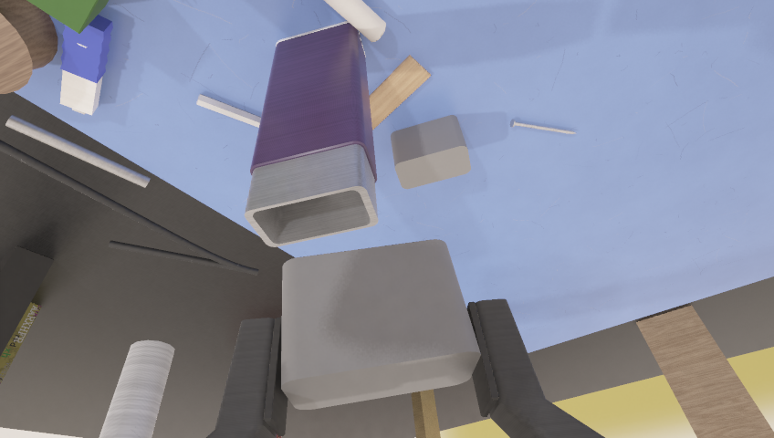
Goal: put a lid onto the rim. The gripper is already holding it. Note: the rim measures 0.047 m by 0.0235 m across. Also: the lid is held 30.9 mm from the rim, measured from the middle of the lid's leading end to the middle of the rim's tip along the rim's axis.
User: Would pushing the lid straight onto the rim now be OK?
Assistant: Not yet. Swing the lid's rear end 4.2° left, pivoting on its leading end. Twist it 12.4° counterclockwise, as seen from its rear end. Shift the lid 18.6 mm left and 9.8 mm farther from the camera. Then push it straight on.

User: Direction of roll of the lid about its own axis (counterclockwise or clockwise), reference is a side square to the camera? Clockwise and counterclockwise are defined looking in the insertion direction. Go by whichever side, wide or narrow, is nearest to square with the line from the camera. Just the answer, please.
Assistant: Clockwise
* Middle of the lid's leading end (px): [367, 271]
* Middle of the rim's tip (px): [313, 218]
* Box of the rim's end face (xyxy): [240, 184, 380, 248]
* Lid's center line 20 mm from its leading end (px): [376, 330]
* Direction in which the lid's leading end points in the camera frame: [-0.16, -0.76, 0.63]
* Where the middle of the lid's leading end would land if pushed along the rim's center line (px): [363, 201]
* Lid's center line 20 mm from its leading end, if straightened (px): [371, 330]
